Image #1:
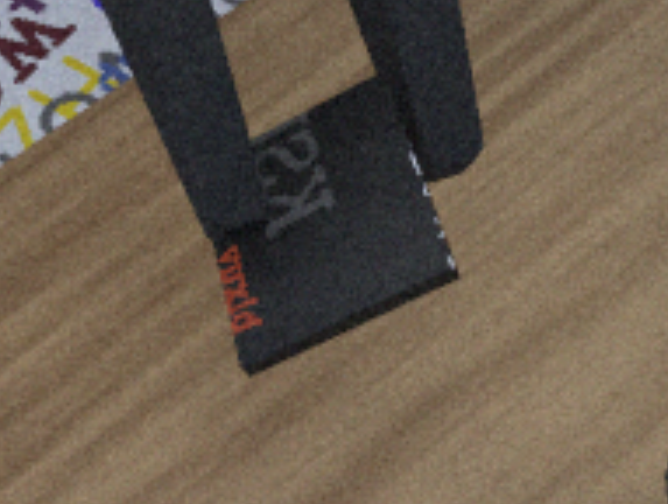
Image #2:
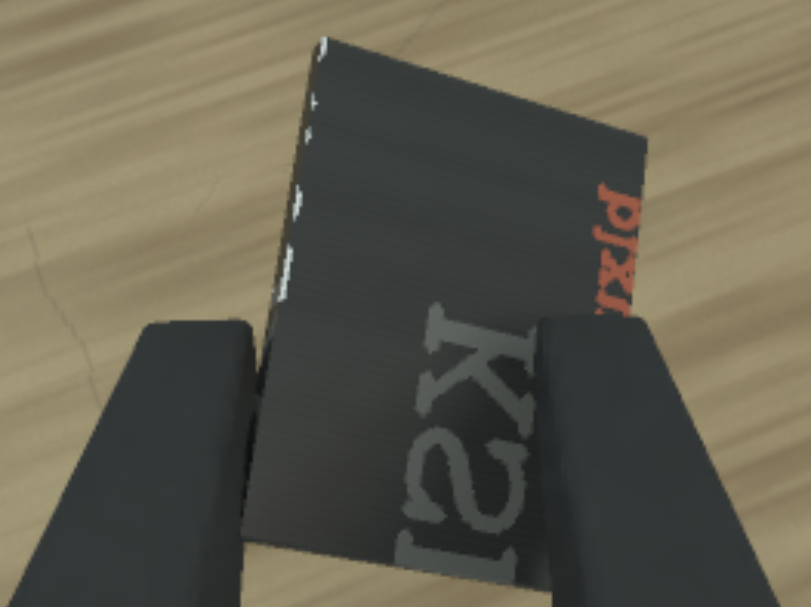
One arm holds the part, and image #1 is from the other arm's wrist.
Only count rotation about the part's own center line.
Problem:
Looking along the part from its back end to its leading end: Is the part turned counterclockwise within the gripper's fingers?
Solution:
No

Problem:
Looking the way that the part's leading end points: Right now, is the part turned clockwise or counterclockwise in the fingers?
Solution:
Clockwise

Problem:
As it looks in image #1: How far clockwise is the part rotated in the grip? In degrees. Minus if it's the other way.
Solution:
-23

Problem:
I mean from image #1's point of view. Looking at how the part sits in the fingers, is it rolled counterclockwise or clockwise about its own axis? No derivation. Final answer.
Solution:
Counterclockwise
